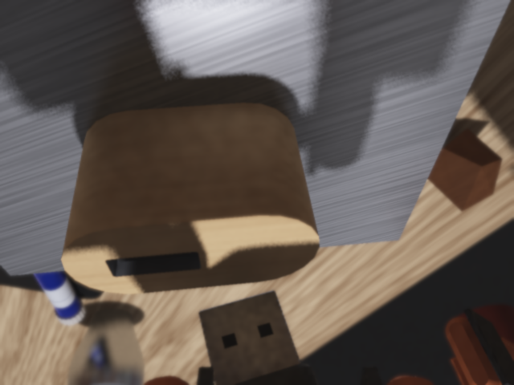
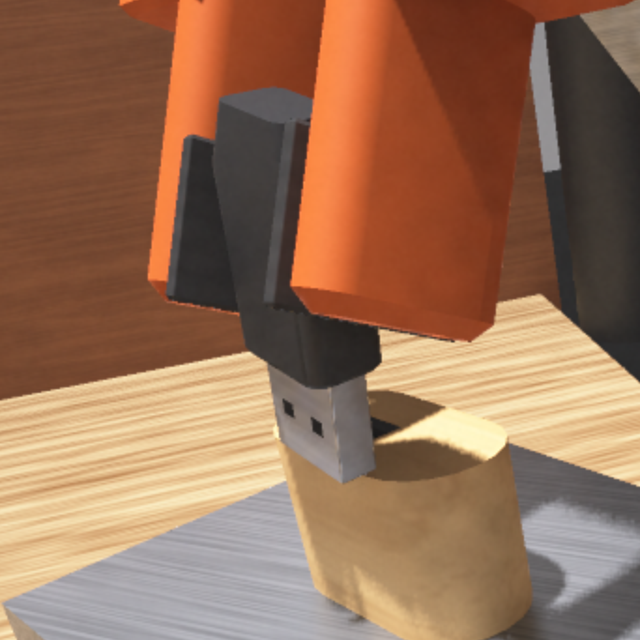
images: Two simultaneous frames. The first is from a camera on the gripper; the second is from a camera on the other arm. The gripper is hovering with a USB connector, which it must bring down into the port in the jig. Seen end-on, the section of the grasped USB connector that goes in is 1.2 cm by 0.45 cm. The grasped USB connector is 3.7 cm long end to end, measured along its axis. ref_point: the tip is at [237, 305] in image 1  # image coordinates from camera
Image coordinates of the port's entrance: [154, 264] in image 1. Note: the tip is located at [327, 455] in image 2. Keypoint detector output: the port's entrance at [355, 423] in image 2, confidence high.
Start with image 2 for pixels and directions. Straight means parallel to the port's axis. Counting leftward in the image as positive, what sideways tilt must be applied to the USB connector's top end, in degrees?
5°
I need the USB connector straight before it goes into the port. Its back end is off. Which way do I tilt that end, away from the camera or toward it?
Away from the camera.
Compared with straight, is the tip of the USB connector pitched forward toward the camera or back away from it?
The tip is pitched back away from the camera.
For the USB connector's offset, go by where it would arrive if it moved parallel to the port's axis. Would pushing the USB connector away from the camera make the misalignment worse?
No
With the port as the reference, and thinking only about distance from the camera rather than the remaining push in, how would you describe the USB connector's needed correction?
Further from the camera
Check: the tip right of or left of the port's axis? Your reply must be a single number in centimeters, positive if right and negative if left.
-0.4
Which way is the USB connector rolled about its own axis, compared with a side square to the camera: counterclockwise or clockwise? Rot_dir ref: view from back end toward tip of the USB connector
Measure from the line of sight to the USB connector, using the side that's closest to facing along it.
Counterclockwise
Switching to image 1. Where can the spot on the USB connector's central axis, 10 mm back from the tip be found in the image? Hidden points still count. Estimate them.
[256, 370]
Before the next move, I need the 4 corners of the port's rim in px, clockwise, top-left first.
[104, 259], [198, 251], [201, 269], [113, 277]
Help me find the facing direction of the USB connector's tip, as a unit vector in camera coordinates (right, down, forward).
[-0.29, -0.75, 0.59]
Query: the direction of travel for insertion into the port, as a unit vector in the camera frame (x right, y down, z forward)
[-0.10, -0.78, 0.62]
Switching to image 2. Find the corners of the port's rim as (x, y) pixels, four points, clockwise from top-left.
[311, 420], [344, 407], [401, 427], [368, 441]
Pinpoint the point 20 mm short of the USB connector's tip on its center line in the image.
[303, 284]
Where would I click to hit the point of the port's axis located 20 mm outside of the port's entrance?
[318, 261]
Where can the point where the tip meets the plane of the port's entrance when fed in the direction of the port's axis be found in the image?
[332, 476]
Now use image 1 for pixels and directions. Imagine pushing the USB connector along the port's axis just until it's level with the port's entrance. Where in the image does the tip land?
[236, 290]
